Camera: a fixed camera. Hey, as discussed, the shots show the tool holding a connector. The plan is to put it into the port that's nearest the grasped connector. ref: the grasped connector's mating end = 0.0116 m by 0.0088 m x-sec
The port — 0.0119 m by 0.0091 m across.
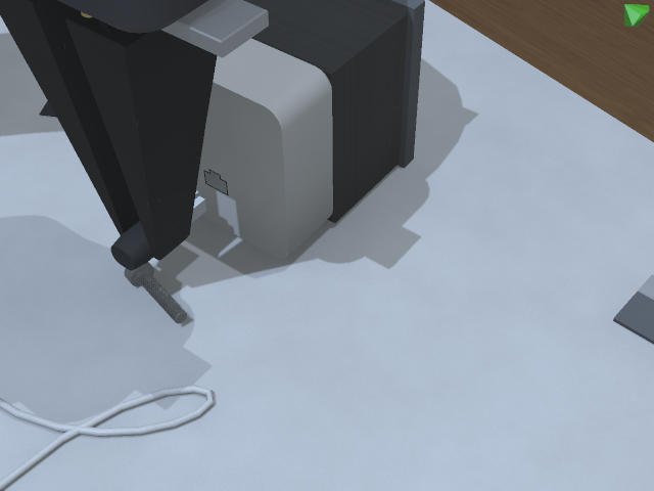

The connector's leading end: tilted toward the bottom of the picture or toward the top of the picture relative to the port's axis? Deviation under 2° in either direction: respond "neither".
neither

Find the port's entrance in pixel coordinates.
(216, 182)

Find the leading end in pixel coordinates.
(196, 199)

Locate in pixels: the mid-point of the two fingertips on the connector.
(156, 239)

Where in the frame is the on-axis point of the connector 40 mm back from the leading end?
(127, 254)

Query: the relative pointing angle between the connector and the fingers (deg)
90.0°

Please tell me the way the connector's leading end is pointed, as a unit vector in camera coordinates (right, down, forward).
[0.60, -0.58, 0.55]

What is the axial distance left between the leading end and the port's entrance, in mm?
12.5 mm

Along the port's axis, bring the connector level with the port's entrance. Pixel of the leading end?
(216, 182)
